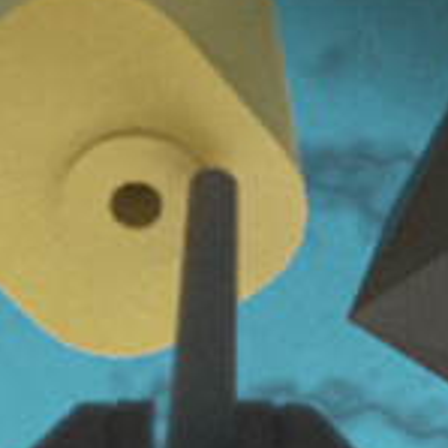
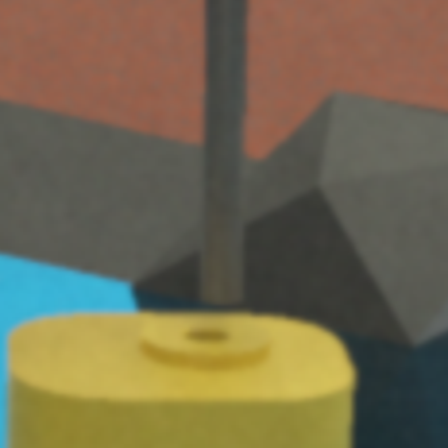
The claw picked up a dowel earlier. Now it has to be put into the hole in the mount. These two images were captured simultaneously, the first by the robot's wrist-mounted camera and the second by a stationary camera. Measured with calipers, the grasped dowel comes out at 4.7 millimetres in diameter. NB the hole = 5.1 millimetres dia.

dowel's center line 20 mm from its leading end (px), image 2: (224, 124)
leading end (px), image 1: (213, 190)
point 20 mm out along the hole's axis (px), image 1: (124, 321)
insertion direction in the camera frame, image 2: [-0.06, 0.94, 0.35]

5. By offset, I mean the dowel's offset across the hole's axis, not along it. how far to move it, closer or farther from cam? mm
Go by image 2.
closer, 7.6 mm

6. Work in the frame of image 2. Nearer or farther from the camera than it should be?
farther
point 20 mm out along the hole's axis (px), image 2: (213, 157)

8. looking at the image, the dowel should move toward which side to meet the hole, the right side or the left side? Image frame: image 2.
the left side

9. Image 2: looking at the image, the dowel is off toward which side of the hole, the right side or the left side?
the right side
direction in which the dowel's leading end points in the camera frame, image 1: [0.03, -0.66, 0.75]
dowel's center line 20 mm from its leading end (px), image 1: (207, 304)
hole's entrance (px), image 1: (136, 206)
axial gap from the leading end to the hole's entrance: 2.0 mm
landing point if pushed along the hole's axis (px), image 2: (221, 315)

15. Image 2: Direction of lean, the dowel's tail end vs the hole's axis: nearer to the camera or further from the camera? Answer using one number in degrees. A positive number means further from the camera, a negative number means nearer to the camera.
-1
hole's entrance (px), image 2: (206, 334)
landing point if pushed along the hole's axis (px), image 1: (213, 180)
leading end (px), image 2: (221, 298)
